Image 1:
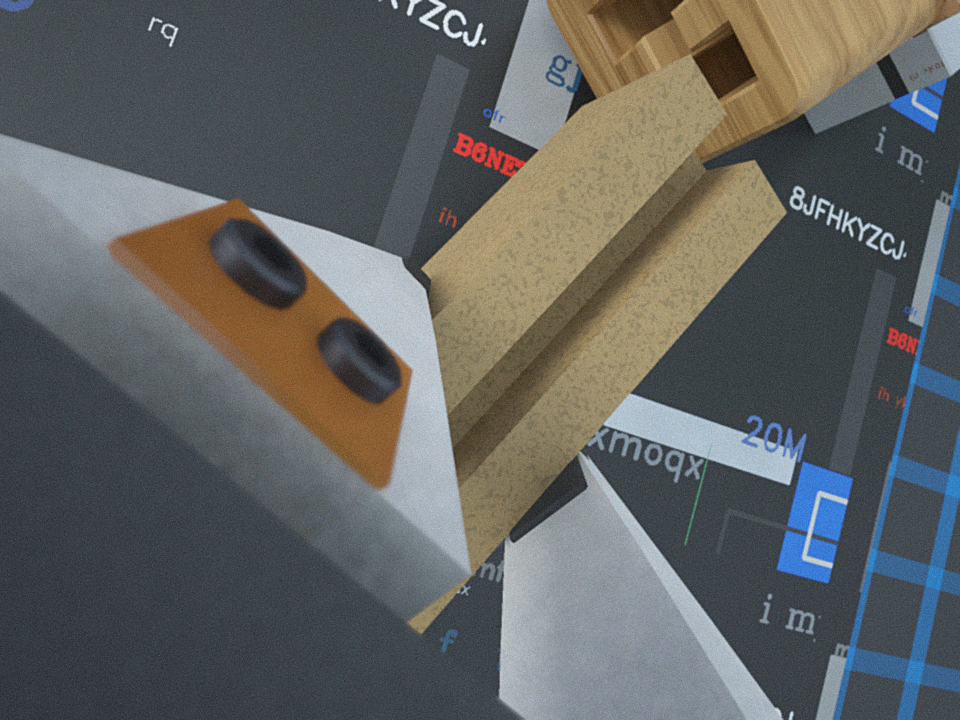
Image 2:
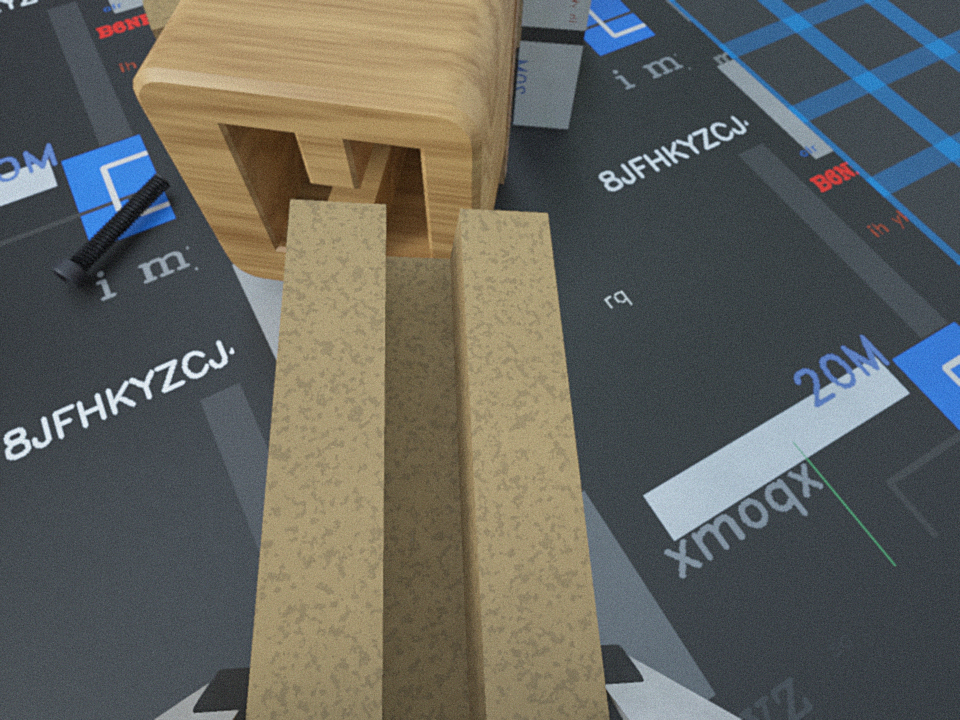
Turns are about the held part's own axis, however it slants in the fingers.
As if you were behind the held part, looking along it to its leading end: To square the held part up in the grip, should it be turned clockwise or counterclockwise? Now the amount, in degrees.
counterclockwise, 4°
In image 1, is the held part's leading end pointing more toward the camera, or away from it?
away
